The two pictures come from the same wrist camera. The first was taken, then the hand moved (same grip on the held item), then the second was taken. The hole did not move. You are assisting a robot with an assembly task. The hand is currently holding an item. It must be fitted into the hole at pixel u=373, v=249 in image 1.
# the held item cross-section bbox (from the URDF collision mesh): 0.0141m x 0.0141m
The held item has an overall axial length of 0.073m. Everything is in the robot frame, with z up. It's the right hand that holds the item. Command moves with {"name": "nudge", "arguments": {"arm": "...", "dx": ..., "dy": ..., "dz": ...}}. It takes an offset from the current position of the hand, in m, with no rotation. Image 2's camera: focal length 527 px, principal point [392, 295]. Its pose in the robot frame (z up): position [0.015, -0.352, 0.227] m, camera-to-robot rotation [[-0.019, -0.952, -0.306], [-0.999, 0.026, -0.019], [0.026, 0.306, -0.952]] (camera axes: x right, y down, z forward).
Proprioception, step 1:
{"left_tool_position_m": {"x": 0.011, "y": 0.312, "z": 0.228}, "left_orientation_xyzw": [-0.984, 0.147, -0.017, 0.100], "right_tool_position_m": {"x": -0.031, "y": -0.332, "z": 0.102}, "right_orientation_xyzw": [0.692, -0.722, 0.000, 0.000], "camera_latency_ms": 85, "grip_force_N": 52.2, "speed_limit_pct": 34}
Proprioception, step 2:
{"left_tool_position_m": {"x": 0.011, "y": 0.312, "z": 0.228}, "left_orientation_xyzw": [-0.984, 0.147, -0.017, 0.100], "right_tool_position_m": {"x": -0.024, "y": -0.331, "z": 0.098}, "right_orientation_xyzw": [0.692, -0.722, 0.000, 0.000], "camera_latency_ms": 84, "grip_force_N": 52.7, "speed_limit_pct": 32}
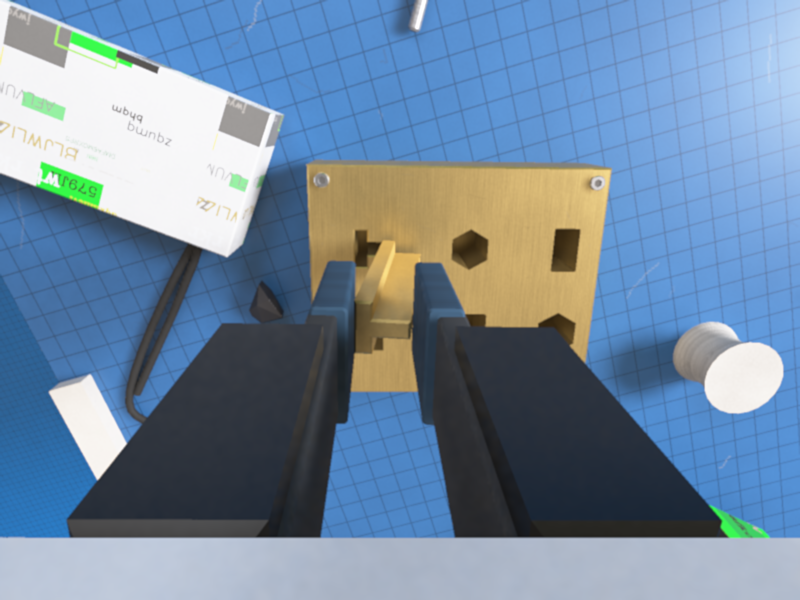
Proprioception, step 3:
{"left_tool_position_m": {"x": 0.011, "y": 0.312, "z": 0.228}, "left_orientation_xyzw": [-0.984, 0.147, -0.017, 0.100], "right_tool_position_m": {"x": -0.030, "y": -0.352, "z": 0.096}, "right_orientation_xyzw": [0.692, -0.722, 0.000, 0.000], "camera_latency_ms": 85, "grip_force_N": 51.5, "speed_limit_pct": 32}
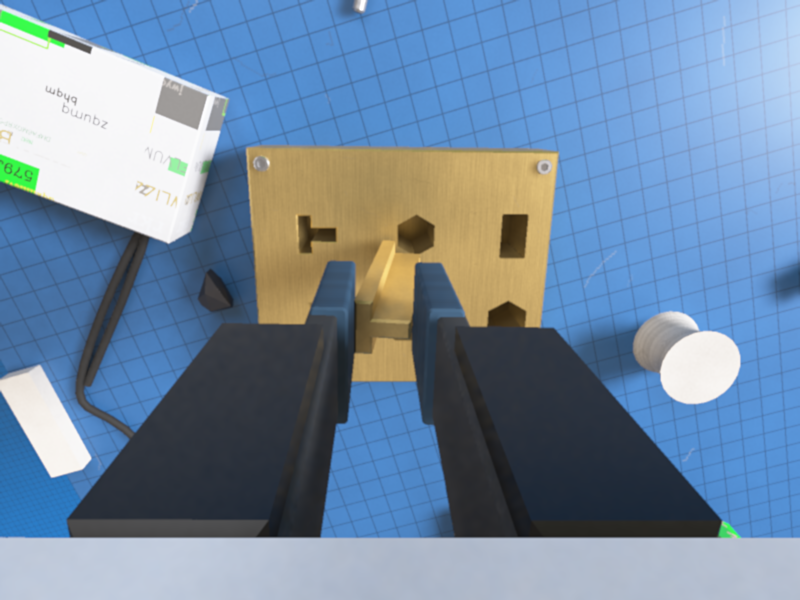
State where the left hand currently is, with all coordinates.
{"x": 0.011, "y": 0.312, "z": 0.228}

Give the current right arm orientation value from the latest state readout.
[0.692, -0.722, 0.000, 0.000]

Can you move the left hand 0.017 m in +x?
{"name": "nudge", "arguments": {"arm": "left", "dx": 0.017, "dy": 0.000, "dz": 0.000}}

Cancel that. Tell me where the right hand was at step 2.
{"x": -0.024, "y": -0.331, "z": 0.098}
